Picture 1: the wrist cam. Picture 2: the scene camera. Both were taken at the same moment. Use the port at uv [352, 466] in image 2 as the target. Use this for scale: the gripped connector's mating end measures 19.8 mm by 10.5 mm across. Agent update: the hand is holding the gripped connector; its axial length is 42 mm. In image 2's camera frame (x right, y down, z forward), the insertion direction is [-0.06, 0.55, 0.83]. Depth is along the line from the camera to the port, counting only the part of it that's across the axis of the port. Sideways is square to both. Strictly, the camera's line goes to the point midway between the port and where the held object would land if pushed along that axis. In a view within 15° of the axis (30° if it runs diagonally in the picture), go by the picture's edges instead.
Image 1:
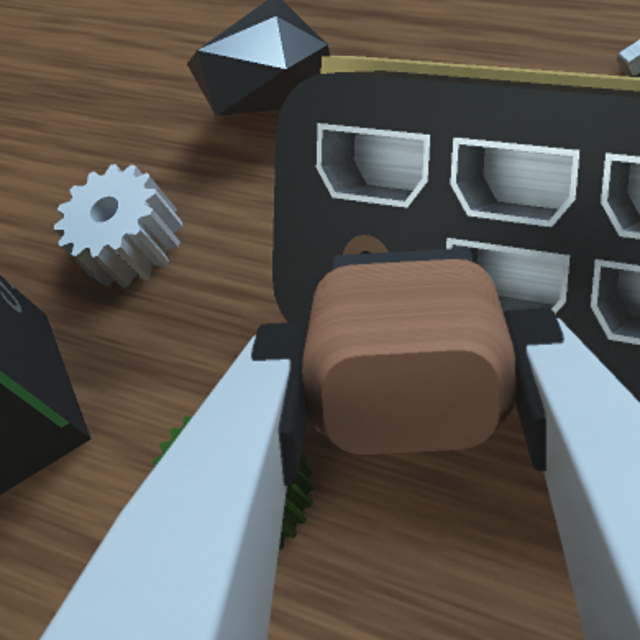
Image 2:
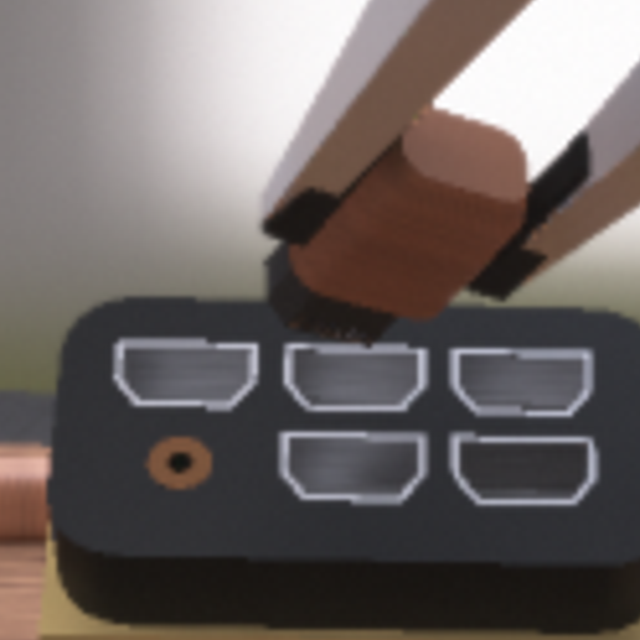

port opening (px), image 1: (504, 283)
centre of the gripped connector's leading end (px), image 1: (404, 284)
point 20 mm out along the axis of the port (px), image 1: (458, 307)
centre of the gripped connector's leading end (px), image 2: (325, 308)
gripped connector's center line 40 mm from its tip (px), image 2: (459, 159)
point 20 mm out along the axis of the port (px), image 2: (354, 385)
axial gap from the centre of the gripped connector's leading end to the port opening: 31.3 mm
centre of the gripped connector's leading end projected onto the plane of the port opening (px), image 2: (325, 439)
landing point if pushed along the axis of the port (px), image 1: (482, 250)
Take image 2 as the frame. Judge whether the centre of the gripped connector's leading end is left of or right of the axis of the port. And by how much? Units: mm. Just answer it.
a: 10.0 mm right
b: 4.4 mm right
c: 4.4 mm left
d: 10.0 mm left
c
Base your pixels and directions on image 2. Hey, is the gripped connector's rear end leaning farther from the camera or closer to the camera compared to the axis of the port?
closer
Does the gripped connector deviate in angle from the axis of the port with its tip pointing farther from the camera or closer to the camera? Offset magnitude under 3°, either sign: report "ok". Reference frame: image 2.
farther
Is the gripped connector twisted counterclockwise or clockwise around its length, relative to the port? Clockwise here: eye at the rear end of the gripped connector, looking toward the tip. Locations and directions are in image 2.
counterclockwise
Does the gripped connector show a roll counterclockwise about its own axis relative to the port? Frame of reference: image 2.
yes
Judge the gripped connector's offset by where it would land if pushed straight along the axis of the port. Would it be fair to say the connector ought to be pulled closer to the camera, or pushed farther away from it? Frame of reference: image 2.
pulled
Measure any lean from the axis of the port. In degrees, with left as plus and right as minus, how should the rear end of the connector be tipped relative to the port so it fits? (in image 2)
+27°
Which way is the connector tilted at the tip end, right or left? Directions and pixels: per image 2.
Left
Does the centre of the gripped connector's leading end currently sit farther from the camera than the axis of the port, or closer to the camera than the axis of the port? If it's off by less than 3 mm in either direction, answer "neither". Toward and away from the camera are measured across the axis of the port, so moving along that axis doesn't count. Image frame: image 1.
neither
